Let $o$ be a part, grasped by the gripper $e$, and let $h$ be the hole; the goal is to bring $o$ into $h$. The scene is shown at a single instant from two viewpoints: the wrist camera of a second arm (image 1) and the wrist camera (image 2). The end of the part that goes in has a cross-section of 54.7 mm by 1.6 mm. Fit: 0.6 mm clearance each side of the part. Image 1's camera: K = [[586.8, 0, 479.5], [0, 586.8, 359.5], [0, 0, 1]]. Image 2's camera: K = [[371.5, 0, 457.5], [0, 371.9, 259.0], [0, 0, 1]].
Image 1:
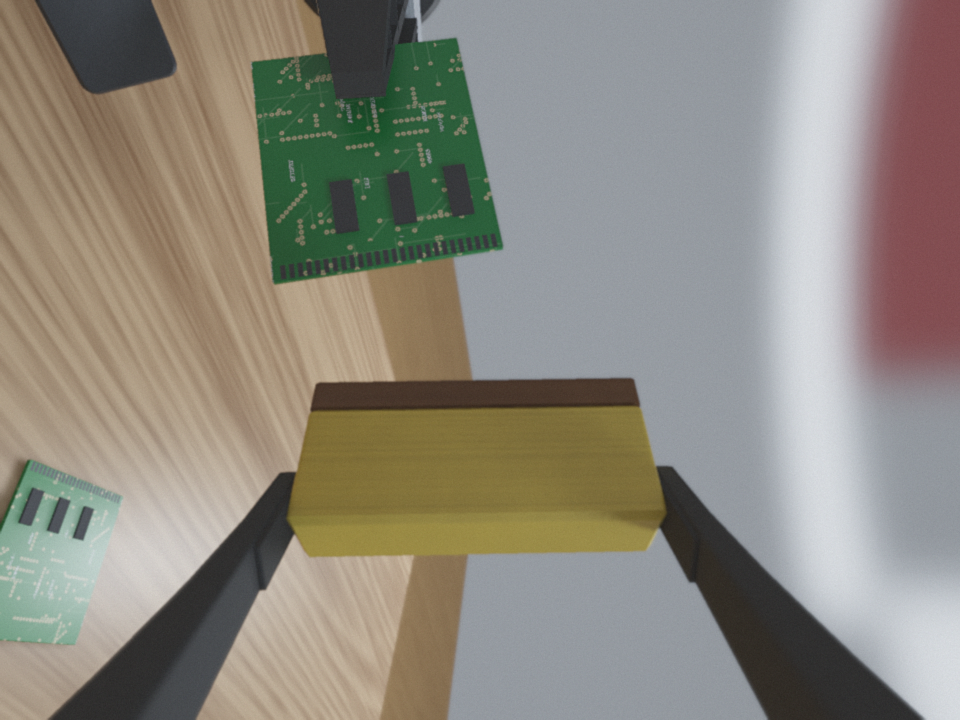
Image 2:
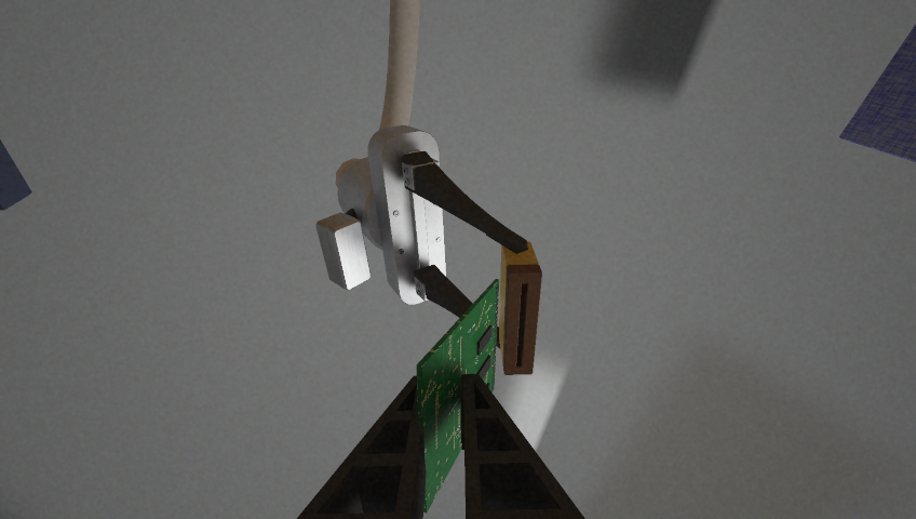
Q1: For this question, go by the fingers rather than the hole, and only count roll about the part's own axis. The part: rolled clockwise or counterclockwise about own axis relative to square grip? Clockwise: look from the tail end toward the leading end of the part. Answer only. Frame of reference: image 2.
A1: clockwise
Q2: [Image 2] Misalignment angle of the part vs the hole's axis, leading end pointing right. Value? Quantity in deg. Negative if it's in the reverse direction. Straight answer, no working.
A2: 22
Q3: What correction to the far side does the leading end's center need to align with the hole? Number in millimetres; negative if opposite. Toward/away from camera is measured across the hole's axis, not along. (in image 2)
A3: 22.2
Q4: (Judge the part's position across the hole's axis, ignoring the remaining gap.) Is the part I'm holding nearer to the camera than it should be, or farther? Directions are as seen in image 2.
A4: It's nearer than it should be.
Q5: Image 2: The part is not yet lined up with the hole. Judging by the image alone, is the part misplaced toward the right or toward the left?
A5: Toward the left
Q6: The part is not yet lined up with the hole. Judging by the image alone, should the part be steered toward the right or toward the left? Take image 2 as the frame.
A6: Toward the right
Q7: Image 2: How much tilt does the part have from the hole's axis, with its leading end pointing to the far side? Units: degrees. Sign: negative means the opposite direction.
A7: 15
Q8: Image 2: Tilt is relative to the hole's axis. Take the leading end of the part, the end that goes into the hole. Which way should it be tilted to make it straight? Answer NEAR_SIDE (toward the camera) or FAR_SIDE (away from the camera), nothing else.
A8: NEAR_SIDE
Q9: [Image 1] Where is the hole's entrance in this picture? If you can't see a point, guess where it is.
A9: (475, 401)
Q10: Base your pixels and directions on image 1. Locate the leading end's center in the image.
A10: (390, 266)
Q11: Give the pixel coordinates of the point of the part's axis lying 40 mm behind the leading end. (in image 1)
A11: (367, 125)
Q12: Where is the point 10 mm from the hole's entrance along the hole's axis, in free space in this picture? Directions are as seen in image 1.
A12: (475, 368)
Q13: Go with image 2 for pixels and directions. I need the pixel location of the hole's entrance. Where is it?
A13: (521, 328)
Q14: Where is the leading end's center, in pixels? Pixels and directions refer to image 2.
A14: (495, 336)
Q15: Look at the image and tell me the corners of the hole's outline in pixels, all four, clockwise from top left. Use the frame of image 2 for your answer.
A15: (521, 284), (527, 284), (521, 366), (516, 366)
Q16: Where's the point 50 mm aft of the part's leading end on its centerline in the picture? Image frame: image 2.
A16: (443, 413)
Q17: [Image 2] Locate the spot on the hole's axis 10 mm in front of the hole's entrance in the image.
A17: (524, 341)
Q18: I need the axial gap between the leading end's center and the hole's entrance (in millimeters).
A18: 27.8 mm
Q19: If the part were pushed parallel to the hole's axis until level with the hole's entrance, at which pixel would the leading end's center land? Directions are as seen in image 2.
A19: (490, 298)
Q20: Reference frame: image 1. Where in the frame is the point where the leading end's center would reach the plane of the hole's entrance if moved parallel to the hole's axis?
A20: (379, 353)
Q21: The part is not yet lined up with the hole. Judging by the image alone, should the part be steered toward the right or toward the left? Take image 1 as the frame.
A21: Toward the right
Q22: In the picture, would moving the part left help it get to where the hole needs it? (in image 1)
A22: No
